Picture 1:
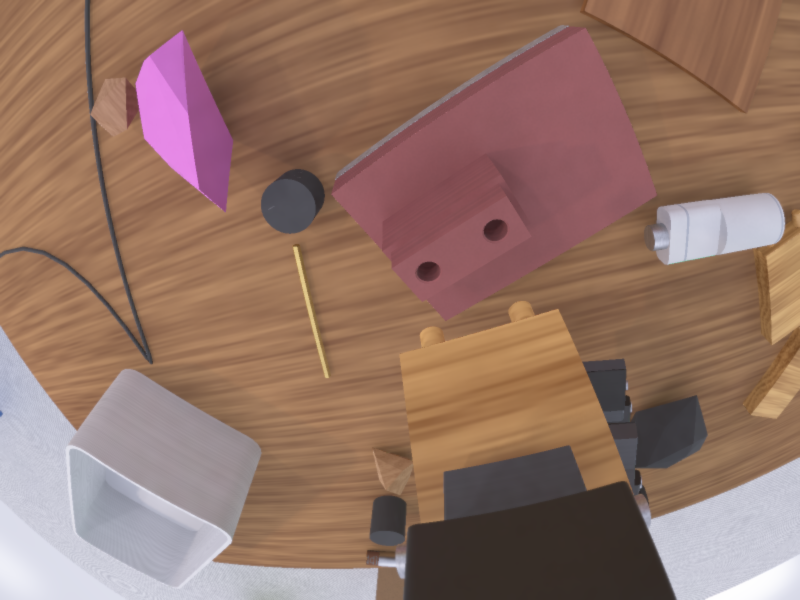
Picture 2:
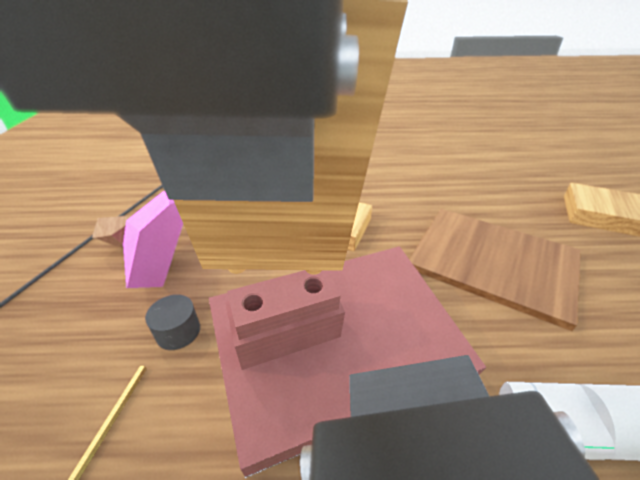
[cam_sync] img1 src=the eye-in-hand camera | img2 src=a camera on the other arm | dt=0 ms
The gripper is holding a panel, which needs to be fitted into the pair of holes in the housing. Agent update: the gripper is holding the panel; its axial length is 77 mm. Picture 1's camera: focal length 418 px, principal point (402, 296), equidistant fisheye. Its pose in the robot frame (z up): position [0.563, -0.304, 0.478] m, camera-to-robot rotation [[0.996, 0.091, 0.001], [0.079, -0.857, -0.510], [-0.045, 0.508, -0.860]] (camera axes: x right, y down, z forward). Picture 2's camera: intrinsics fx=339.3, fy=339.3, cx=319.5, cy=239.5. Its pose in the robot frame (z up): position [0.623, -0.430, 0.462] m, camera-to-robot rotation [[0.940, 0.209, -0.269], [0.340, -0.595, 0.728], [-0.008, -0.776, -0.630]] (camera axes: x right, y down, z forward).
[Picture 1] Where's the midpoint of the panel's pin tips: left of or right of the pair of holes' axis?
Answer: Left

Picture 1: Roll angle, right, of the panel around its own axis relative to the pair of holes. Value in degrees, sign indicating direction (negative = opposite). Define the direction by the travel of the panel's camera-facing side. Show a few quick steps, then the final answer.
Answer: Across its tip, its midline runs from (420, 335) to (529, 304)
Matched to the pair of holes, that would run from (427, 345) to (525, 293)
So it's rolled about 19° right
Answer: 19

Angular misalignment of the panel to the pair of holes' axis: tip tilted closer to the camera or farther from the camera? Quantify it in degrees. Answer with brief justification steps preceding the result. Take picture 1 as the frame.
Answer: If it were straight, the panel would be seen about 42° from end-on
It's seen about 51° from end-on
Its rear end leans 51 - 42 = 9° farther from the camera, so its tip points closer to the camera
Answer: Closer, 9 degrees

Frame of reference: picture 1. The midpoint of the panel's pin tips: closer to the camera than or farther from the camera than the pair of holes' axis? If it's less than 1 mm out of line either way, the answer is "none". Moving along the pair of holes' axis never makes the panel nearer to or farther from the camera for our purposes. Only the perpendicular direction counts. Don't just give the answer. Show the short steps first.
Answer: Picture 1: tip at (475, 320), pair of holes at (462, 252)
Picture 2: tip at (275, 266), pair of holes at (284, 293)
Let g be the gap along the axis, d the offset away from picture 1's camera, and s the offset to the right in picture 1
s ≈ -1.6 mm
In picture 1 it looks 17.8 mm out along the axis: 0.54 g + 0.84 d + 0.01 s = 17.8
In picture 2 it looks 8.5 mm out along the axis: 0.57 g - 0.82 d - 0.06 s = 8.5
Solving: g = 23.5 mm, d = 6.1 mm
Answer: Farther

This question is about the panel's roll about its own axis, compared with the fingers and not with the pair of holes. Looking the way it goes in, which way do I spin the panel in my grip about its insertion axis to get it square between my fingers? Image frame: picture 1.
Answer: Clockwise

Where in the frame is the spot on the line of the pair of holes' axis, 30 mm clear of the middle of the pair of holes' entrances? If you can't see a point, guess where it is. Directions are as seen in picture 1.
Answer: (481, 317)

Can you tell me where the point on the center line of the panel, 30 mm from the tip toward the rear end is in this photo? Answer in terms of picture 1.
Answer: (503, 422)

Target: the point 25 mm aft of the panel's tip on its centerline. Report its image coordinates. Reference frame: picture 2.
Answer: (272, 217)

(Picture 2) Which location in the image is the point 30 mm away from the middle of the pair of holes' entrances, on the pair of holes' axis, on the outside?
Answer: (280, 238)

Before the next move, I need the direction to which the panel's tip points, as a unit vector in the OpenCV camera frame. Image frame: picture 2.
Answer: [-0.07, 0.57, 0.82]

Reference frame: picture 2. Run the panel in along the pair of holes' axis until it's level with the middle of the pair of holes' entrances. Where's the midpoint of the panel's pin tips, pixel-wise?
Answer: (279, 307)

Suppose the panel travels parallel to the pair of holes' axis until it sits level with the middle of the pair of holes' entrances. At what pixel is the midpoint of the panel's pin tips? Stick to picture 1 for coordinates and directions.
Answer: (461, 270)
